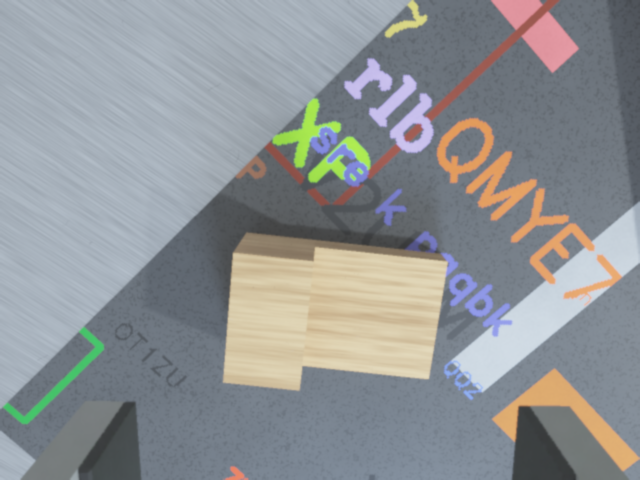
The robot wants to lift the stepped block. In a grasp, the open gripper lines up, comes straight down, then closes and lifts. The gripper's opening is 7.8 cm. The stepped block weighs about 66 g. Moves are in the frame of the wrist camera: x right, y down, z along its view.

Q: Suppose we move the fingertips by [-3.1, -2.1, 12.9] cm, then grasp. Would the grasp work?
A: Yes

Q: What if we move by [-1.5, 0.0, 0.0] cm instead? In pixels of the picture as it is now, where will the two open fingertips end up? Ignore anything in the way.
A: [68, 444] and [442, 448]

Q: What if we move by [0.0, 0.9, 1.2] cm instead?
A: [156, 464] and [495, 468]
